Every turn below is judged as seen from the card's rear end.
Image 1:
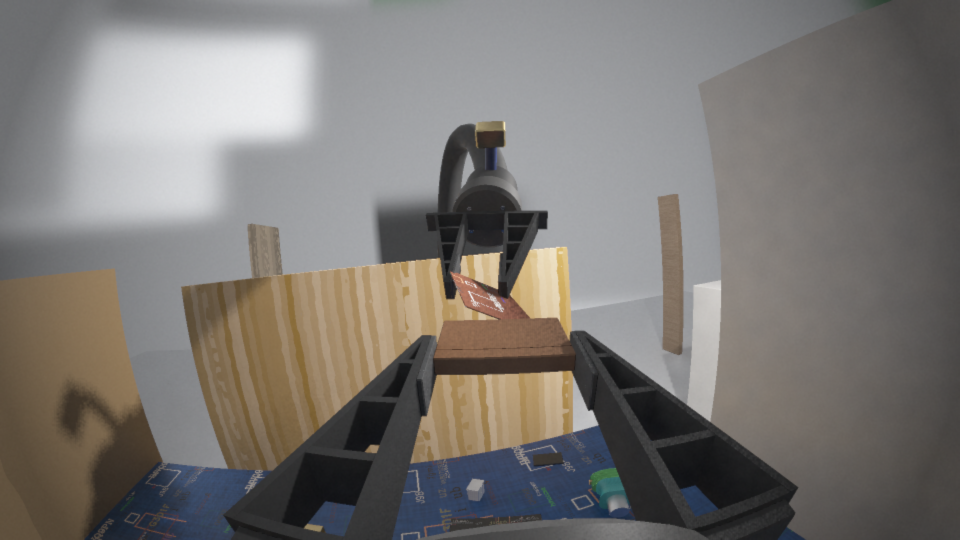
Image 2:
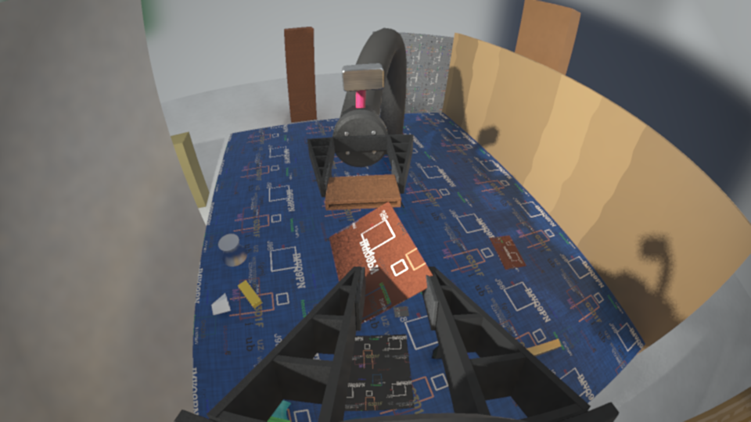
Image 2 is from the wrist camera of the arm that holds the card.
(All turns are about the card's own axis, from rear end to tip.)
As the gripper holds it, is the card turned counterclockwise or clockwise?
counterclockwise
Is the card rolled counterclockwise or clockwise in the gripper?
counterclockwise
